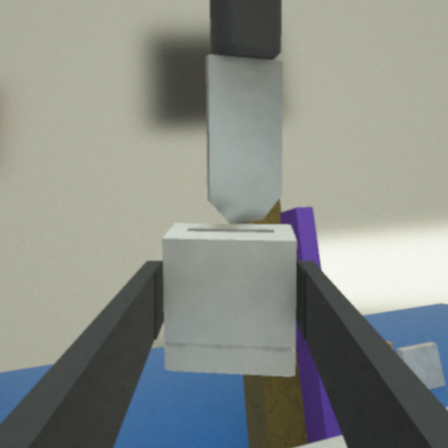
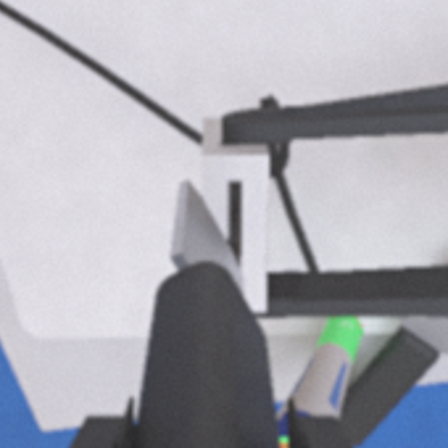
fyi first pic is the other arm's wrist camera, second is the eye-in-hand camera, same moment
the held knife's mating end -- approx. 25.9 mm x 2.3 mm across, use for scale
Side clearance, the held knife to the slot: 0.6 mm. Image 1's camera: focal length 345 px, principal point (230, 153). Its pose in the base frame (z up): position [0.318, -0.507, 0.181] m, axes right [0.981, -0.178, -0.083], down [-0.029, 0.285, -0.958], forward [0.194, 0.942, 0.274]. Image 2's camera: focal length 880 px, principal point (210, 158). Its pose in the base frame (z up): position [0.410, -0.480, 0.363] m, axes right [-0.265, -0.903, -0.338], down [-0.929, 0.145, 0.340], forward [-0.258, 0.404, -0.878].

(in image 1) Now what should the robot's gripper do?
Twist the held knife 28.2° clockwise, as seen from its tail end. Move the held knife 5 mm left and 5 mm toward the camera. Then push it straight in.
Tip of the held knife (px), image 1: (246, 221)
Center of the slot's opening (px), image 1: (230, 230)
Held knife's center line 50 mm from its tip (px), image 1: (245, 65)
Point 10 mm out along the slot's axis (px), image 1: (230, 198)
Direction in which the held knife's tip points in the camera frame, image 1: [0.01, 1.00, 0.07]
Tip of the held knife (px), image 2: (211, 218)
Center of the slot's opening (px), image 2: (234, 236)
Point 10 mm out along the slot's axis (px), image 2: (235, 251)
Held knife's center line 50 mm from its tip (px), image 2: (211, 310)
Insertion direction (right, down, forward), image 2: [0.00, -0.26, 0.97]
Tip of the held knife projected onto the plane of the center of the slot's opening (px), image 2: (211, 216)
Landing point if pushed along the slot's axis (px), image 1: (246, 225)
